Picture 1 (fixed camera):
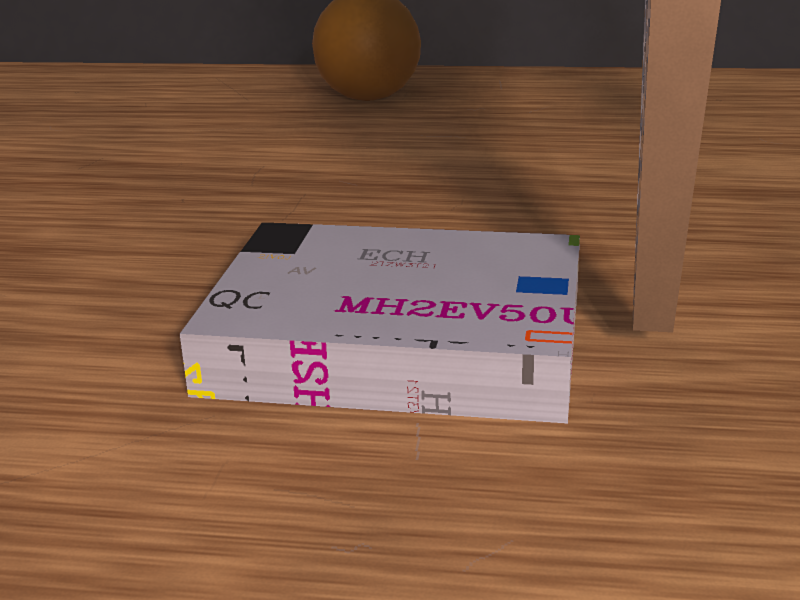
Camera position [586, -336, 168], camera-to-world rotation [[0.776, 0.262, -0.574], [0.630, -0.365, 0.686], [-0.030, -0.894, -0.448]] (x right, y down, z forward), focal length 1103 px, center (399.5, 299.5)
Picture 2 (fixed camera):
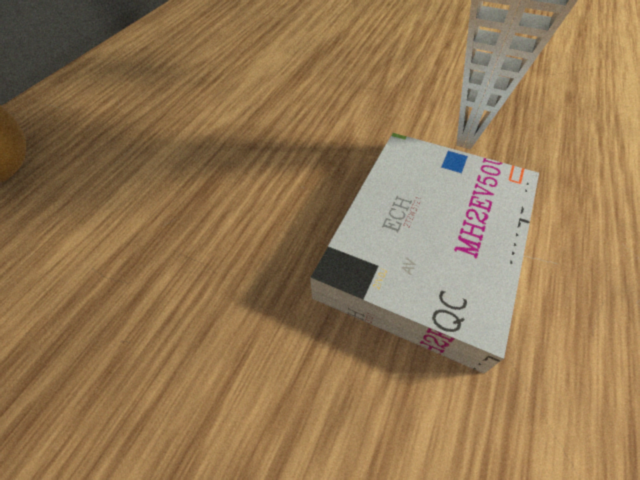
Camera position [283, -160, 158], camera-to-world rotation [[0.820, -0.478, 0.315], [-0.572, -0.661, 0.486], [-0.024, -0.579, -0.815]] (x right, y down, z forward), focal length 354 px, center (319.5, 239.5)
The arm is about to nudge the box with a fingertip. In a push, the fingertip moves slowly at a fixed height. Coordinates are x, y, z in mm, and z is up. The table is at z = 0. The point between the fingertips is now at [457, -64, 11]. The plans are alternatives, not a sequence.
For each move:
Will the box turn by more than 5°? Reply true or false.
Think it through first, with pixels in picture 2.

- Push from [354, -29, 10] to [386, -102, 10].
Center of mass: [430, 232]
Path: [297, 180] to [426, 235]
Looking along the push, its line passes 2 mm right of the center of mass.
That leaves almost no lever to turn it.
Answer: false

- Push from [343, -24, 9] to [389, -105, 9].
Center of mass: [430, 232]
Path: [277, 183] to [435, 238]
Looking along the push, its line passes 1 mm right of the center of mass.
That leaves almost no lever to turn it.
Answer: false

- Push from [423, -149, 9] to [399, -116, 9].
Center of mass: [430, 232]
Path: [551, 263] to [465, 243]
The line of the push goes through the center of mass.
That leaves almost no lever to turn it.
Answer: false
